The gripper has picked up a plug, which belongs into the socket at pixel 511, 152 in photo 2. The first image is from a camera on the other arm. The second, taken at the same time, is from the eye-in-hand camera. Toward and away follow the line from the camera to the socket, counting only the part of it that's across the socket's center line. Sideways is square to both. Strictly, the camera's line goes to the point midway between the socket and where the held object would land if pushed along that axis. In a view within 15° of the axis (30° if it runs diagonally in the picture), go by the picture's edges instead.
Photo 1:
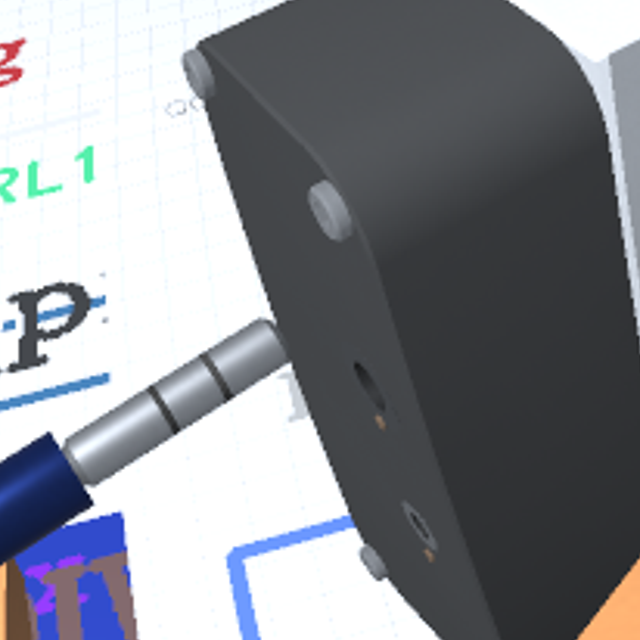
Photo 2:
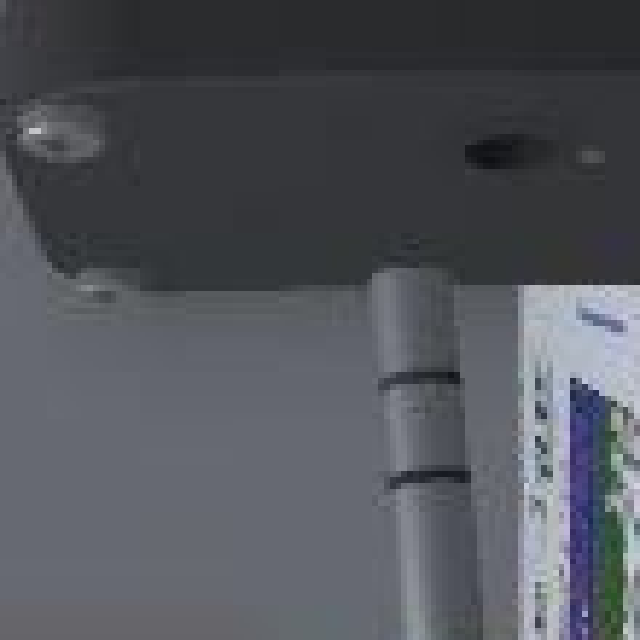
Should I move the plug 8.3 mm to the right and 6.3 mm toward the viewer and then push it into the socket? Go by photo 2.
Not yet. Tilt the plug's back end 3° to the left, pivoting on its leading end. Then make that move, and push it straight in.
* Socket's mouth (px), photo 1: (370, 386)
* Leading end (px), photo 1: (280, 336)
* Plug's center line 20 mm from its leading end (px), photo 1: (142, 423)
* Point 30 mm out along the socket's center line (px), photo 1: (162, 512)
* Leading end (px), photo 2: (407, 268)
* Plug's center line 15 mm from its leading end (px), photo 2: (426, 457)
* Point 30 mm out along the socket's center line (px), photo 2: (534, 549)
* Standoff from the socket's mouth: 6.7 mm
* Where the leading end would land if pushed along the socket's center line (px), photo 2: (403, 187)
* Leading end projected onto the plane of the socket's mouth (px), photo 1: (325, 310)
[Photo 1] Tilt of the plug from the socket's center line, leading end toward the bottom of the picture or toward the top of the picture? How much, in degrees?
Up, 2°
